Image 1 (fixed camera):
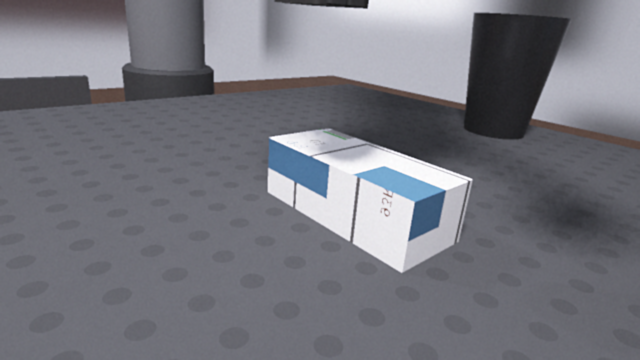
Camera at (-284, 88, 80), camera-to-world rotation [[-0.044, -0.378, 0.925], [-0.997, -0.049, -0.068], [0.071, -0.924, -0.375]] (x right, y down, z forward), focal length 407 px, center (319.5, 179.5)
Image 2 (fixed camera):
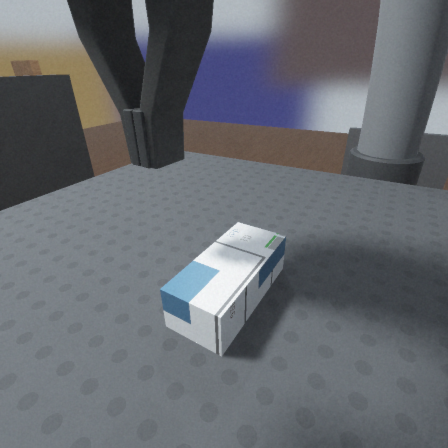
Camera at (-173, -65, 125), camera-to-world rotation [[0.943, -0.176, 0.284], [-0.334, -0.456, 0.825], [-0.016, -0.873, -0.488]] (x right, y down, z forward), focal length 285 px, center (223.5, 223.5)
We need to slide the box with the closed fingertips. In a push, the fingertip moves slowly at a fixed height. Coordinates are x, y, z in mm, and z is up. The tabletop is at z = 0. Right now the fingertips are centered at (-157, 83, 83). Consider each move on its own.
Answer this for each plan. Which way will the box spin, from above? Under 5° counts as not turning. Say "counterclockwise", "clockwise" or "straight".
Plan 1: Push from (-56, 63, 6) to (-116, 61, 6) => counterclockwise
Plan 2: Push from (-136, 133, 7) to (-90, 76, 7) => clockwise
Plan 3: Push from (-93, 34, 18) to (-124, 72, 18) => counterclockwise
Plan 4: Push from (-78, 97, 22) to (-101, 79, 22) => straight
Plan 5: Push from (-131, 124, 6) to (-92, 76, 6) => clockwise
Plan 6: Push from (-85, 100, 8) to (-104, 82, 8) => straight
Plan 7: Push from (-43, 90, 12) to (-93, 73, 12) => straight
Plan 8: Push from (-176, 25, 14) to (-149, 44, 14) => straight
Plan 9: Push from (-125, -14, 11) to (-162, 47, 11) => clockwise
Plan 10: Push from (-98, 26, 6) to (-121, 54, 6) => straight
